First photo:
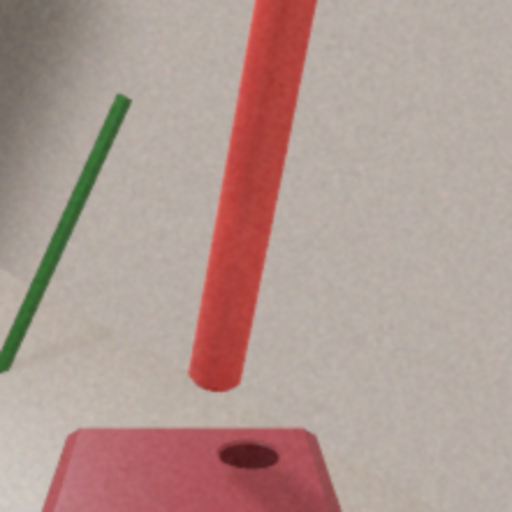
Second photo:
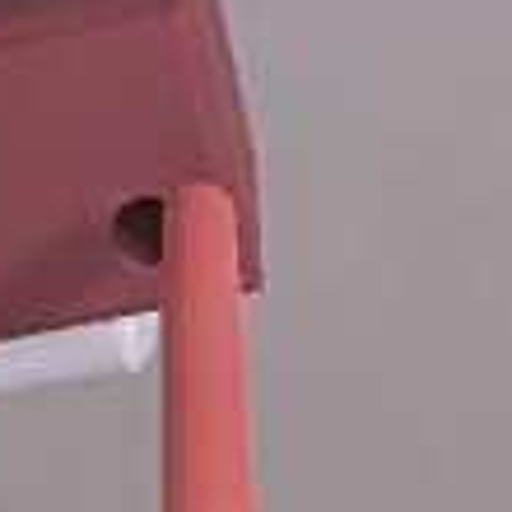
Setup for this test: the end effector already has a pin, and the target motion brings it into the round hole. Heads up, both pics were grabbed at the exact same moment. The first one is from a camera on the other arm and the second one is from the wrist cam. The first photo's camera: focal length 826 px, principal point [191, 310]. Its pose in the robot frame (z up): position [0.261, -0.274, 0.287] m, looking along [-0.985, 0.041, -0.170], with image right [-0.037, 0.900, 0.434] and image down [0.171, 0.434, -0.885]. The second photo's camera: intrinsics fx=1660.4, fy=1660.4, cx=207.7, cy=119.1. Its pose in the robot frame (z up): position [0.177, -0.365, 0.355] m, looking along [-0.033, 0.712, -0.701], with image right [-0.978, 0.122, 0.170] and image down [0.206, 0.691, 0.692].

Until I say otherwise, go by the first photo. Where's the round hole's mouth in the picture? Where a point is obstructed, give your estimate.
[249, 453]

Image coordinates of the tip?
[212, 384]

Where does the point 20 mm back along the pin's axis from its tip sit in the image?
[247, 202]

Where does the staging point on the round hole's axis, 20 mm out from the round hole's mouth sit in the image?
[253, 264]

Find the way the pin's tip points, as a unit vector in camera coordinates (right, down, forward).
[-0.17, 0.94, 0.28]

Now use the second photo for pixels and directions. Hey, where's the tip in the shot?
[197, 208]

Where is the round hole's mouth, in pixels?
[147, 233]

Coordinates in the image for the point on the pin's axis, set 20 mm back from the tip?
[202, 364]

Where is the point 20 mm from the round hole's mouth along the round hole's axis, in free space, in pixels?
[136, 346]

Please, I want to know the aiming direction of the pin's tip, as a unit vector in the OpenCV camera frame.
[-0.02, -0.50, 0.87]

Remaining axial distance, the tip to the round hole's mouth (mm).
5.5 mm

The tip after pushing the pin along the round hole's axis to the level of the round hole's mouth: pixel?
[198, 181]

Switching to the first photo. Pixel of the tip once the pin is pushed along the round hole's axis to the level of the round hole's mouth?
[212, 432]

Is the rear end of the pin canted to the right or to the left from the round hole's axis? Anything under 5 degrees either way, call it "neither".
Right

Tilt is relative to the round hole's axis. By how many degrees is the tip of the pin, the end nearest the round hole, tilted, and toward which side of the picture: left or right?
10° to the left

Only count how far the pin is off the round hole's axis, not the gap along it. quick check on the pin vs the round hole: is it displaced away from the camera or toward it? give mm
away from the camera, 5.0 mm

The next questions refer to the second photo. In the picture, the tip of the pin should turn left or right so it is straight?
right

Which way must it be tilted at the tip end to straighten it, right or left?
right
